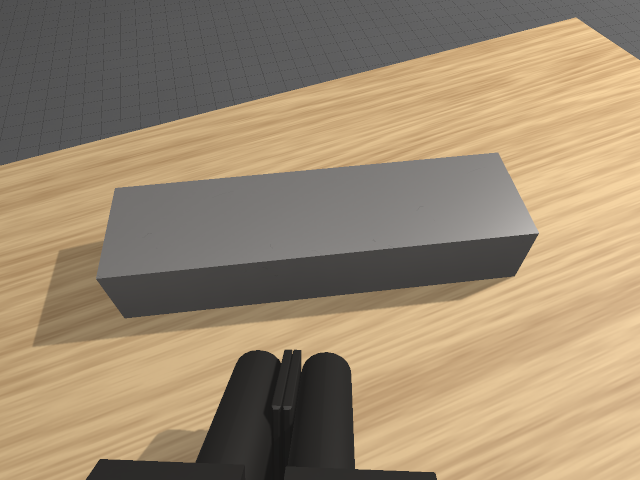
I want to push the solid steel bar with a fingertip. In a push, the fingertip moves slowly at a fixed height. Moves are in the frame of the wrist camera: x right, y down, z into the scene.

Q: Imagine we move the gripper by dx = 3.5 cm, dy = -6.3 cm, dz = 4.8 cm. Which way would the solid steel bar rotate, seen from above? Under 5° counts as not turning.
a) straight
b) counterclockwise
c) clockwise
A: b
